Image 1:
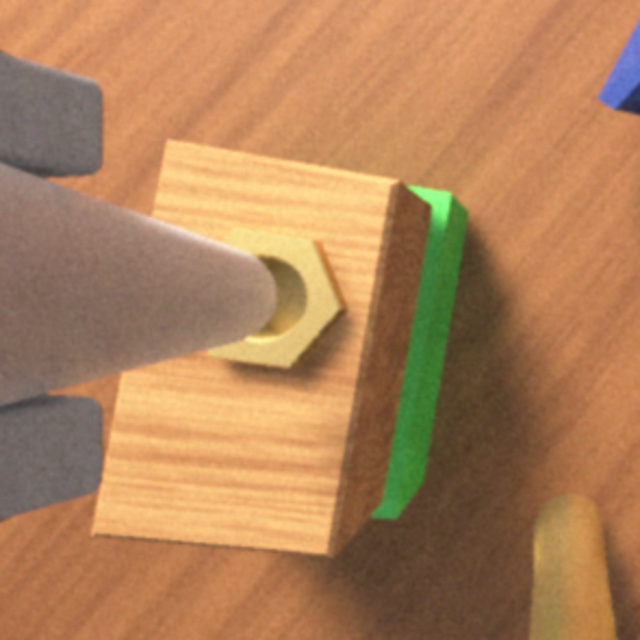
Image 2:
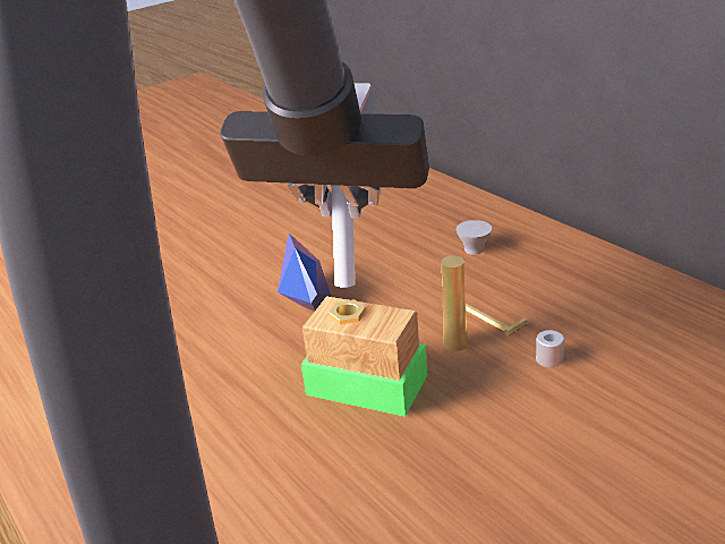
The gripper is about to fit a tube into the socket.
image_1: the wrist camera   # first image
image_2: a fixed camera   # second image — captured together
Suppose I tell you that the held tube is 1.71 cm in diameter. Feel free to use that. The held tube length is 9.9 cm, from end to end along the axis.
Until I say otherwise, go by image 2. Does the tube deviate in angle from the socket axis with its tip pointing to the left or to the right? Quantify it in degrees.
left, 5°
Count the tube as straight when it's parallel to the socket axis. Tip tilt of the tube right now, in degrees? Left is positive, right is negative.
+5°
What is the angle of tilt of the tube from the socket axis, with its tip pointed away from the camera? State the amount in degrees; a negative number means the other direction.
-15
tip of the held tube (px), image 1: [220, 295]
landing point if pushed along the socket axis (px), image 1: [280, 296]
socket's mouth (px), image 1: [261, 298]
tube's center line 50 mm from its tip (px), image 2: [343, 226]
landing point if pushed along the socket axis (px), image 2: [347, 306]
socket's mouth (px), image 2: [347, 309]
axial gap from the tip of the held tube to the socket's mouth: 23.2 mm
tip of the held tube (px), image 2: [345, 284]
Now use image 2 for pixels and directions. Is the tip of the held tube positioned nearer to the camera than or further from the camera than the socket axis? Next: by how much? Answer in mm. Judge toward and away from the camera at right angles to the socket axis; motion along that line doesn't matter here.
further, 3.8 mm
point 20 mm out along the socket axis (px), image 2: [344, 289]
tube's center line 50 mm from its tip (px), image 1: [94, 290]
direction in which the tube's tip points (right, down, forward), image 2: [0.03, 0.96, 0.29]
